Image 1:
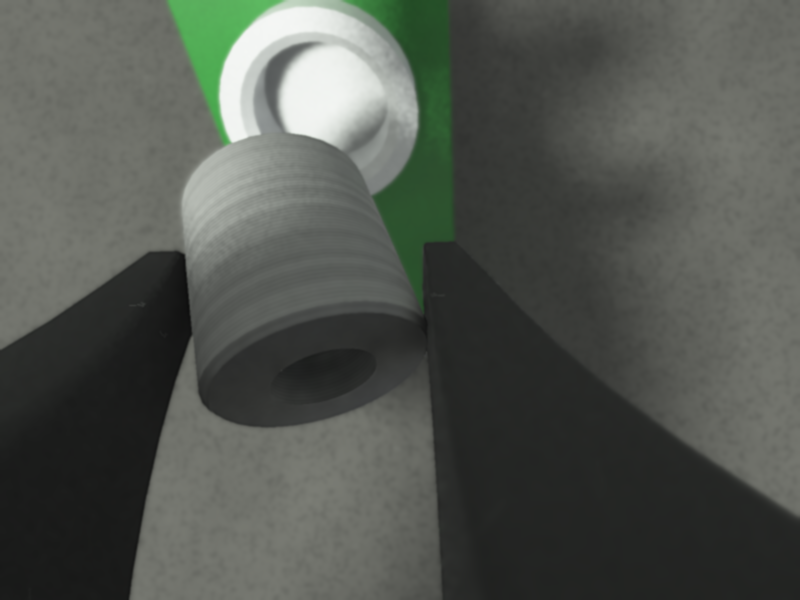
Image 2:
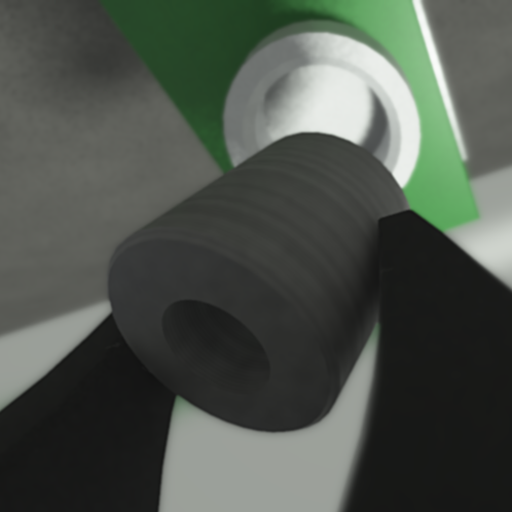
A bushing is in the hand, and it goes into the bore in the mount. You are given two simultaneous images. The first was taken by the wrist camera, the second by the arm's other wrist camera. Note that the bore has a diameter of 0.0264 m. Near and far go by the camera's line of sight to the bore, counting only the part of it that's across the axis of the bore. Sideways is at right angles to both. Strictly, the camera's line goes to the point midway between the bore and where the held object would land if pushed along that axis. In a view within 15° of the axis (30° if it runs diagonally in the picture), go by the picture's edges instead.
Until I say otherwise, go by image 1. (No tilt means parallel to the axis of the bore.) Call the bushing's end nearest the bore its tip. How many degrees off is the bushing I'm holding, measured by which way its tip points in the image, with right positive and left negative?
-21°

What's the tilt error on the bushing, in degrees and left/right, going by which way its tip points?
21° left

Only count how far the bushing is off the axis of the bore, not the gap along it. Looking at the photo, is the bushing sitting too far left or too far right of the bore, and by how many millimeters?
Too far left, 2.1 mm

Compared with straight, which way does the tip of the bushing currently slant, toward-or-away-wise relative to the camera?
Toward the camera

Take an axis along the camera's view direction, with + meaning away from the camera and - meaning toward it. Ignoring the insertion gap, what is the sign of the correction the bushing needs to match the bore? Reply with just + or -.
-

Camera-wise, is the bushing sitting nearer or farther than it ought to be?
farther
